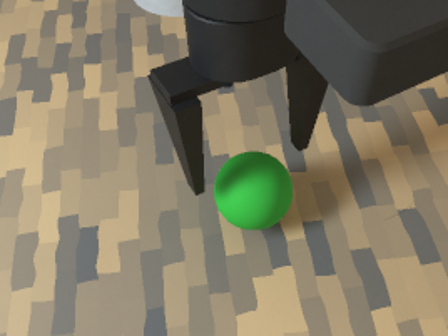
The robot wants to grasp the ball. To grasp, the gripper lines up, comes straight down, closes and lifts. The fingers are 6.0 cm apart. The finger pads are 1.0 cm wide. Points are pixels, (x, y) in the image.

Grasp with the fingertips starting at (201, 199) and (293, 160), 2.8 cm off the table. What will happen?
It's held firmly, and lifts cleanly.
